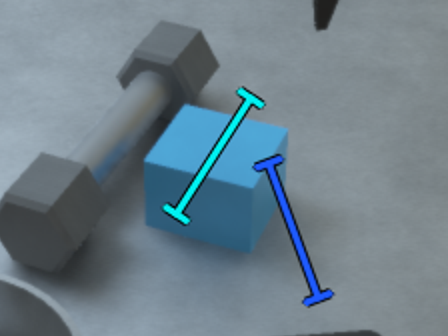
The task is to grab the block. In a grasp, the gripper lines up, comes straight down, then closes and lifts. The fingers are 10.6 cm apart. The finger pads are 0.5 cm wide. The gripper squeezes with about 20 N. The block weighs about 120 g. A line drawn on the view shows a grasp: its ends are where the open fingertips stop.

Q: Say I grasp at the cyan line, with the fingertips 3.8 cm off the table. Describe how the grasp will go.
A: It's held firmly, and lifts cleanly.
